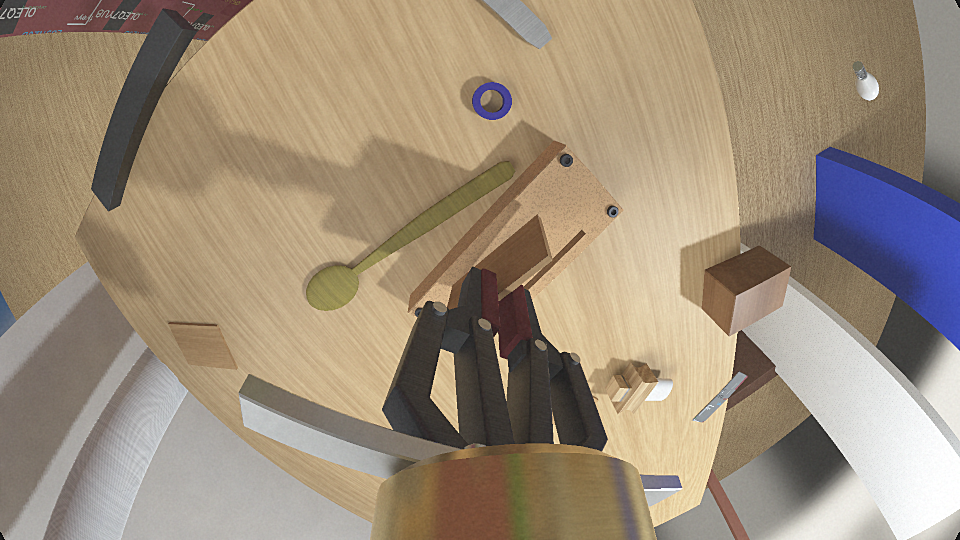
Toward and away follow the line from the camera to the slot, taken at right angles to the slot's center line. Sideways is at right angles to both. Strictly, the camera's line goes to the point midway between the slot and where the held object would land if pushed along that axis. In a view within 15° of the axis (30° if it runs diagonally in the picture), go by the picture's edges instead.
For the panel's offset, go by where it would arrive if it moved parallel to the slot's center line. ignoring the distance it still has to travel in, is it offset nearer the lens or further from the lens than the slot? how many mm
nearer the lens, 24.5 mm
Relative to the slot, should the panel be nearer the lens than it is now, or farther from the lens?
Farther
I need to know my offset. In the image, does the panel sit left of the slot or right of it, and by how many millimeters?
Left of it, 20.8 mm
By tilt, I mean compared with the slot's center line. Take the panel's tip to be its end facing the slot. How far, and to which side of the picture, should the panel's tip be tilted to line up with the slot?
9° to the left
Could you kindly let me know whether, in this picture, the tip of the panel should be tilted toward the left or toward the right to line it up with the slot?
The tip should be tilted toward the left.
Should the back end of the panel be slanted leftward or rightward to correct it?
It should be slanted rightward.
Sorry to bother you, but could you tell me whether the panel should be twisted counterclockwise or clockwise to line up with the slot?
Counterclockwise
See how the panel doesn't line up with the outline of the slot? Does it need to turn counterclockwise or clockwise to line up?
counterclockwise
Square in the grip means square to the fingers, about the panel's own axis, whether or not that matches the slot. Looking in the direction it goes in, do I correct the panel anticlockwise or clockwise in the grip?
anticlockwise
